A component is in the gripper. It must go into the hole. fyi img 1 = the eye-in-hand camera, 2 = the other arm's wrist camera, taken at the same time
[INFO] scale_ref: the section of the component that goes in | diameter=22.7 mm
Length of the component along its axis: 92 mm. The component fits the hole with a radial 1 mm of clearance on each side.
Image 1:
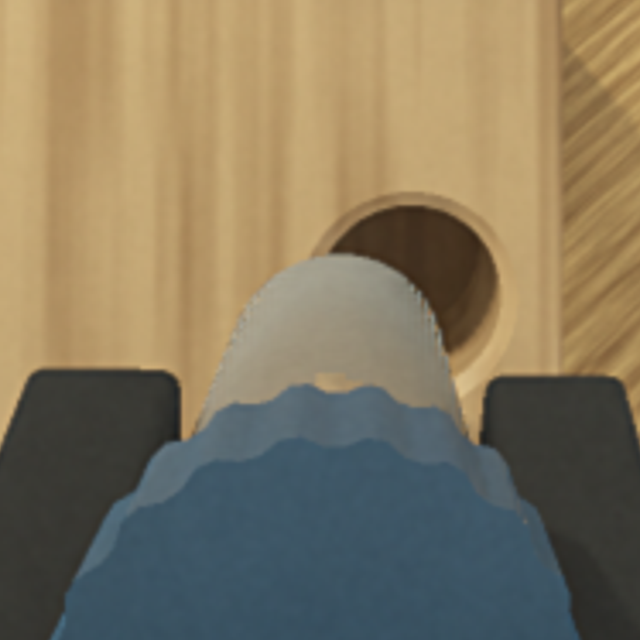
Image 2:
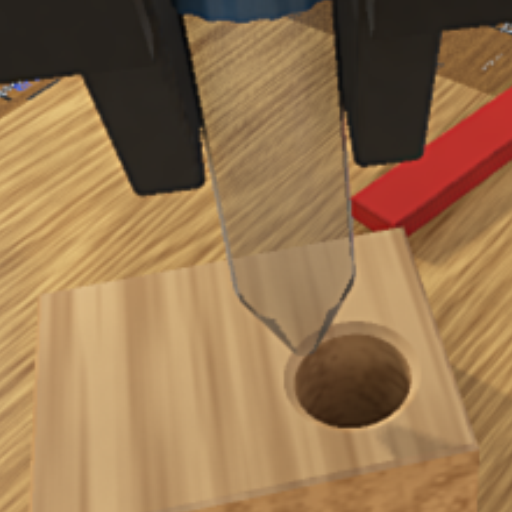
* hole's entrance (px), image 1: (409, 301)
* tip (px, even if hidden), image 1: (338, 319)
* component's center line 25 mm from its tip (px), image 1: (335, 373)
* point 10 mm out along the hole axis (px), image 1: (411, 317)
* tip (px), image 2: (303, 344)
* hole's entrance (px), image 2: (352, 373)
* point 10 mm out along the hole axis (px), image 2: (348, 342)
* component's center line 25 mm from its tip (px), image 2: (291, 256)
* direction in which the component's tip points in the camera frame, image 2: [0.04, 0.70, 0.71]
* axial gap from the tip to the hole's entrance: 12 mm
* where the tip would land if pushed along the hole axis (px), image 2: (309, 380)
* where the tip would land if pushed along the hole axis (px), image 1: (341, 300)
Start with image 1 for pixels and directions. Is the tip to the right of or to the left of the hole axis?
left
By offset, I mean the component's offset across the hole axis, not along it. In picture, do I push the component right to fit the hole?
Yes
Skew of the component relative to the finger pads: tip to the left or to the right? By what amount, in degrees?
0.0 degrees
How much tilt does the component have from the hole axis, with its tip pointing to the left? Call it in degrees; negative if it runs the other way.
0.9
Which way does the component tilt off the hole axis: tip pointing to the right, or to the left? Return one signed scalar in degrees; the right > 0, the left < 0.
-0.9
